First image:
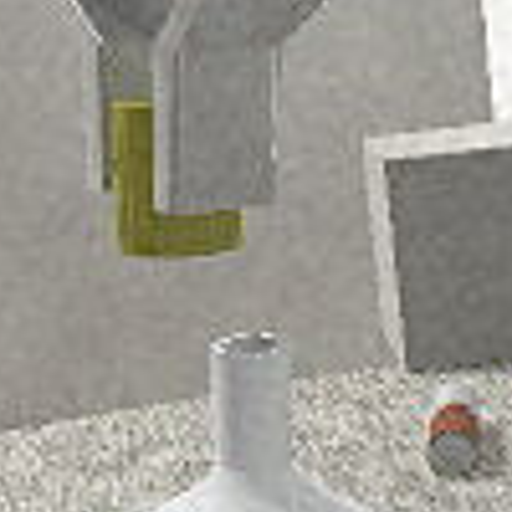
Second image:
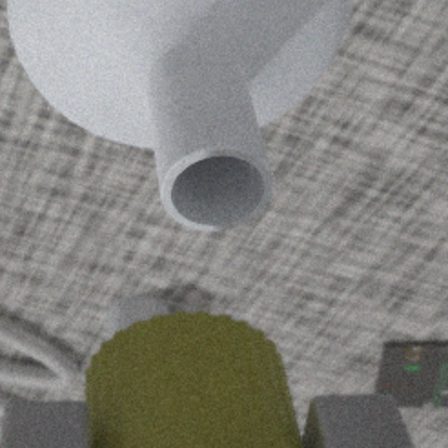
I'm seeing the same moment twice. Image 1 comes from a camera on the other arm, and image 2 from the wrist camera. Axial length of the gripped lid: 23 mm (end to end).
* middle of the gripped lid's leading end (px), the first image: (179, 245)
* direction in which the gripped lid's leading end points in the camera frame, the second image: [-0.02, -0.55, 0.84]
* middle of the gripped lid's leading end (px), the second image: (183, 377)
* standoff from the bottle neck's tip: 1.6 cm
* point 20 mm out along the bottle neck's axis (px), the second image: (249, 342)
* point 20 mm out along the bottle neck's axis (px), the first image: (248, 221)
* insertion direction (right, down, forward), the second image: [-0.02, -0.54, 0.84]
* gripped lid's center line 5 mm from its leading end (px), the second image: (189, 422)

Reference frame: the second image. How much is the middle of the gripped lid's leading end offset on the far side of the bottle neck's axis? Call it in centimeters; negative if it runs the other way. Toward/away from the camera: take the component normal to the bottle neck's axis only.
0.9

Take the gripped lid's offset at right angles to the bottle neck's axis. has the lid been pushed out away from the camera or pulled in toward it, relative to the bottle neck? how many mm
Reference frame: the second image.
pushed out away from the camera, 9 mm
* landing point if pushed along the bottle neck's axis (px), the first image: (182, 346)

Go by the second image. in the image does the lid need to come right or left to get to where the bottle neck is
right

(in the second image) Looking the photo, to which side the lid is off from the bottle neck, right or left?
Left
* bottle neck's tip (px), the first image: (250, 344)
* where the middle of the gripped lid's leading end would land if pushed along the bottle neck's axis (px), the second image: (167, 255)
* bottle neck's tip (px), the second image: (217, 191)
